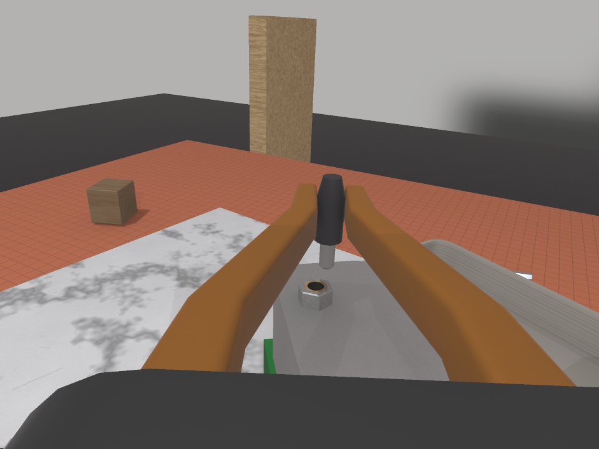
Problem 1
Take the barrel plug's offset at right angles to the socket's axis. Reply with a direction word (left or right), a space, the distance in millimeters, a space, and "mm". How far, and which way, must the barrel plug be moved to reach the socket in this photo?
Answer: left 3.4 mm
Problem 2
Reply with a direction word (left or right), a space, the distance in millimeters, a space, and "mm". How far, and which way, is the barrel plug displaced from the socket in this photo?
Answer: right 3.4 mm
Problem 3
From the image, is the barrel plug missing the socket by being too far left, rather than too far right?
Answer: No
